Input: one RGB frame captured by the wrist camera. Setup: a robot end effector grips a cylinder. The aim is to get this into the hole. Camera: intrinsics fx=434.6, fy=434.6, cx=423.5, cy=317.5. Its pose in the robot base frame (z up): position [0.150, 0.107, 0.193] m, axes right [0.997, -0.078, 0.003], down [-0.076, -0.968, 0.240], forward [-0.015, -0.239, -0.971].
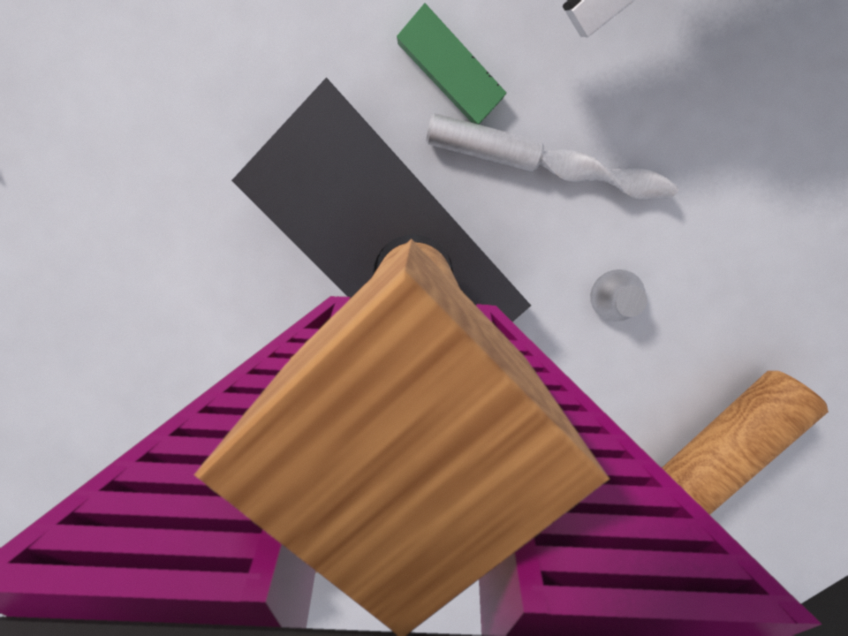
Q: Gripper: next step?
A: It's lined up and straight, so push it straight in.
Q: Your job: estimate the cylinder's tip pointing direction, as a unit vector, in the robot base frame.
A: [-0.01, 0.01, -1.00]
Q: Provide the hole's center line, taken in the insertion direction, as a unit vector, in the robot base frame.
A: [0.00, 0.00, -1.00]
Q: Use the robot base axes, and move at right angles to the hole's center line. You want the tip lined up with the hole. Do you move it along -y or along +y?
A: -y
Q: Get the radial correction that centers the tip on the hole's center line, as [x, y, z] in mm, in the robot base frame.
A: [-0.9, -0.6, 0.0]
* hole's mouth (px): (413, 275)
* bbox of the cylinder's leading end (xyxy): [384, 248, 445, 308]
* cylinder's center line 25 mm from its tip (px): (413, 292)
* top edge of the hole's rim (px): (412, 234)
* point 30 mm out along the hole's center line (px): (411, 289)
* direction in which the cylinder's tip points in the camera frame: [-0.01, -0.25, 0.97]
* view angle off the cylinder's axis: 10°
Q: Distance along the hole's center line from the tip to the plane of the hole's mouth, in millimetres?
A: Hard to tell when looking along the axis: about 9 to 27 mm. A look from the side would help.
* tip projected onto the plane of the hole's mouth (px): (415, 274)
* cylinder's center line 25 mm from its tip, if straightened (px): (413, 291)
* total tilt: 1°
